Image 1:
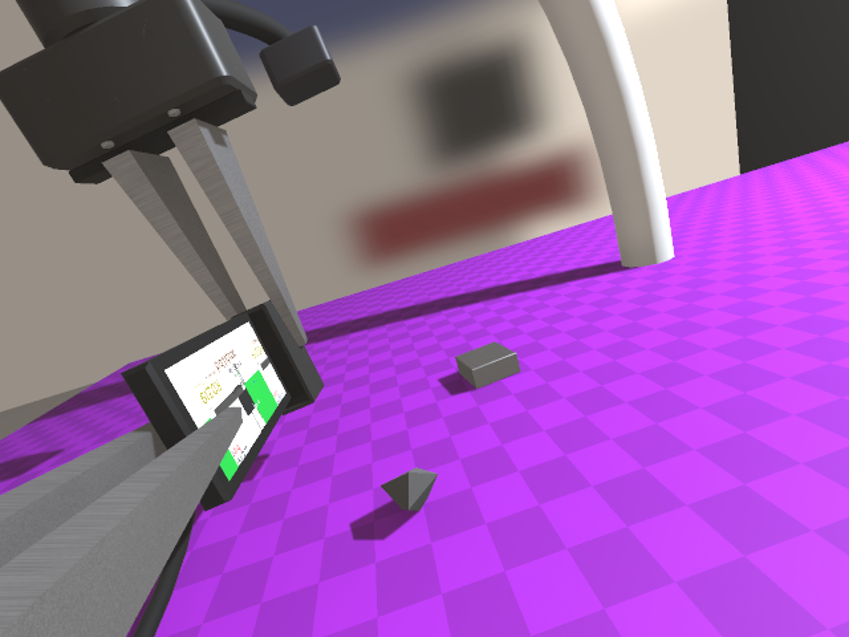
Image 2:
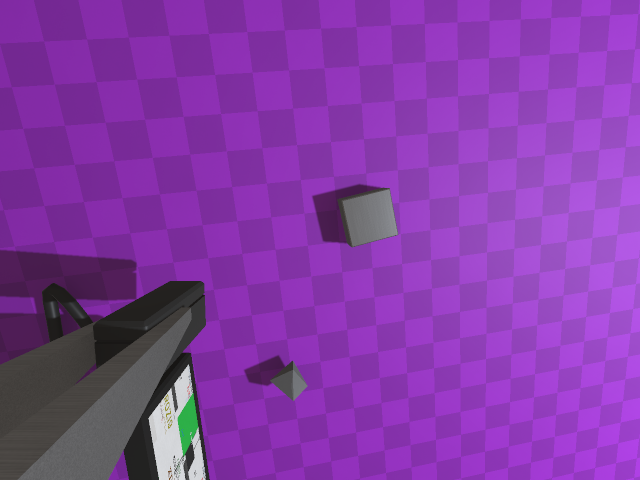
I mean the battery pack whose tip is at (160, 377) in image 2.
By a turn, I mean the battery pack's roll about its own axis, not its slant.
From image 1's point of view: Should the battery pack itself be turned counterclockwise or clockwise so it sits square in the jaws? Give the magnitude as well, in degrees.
clockwise, 23 degrees
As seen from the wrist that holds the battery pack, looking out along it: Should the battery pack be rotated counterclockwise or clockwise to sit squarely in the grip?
clockwise
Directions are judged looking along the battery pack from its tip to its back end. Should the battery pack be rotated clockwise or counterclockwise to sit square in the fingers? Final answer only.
counterclockwise
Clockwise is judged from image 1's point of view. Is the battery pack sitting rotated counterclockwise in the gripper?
yes
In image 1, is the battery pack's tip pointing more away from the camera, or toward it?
away
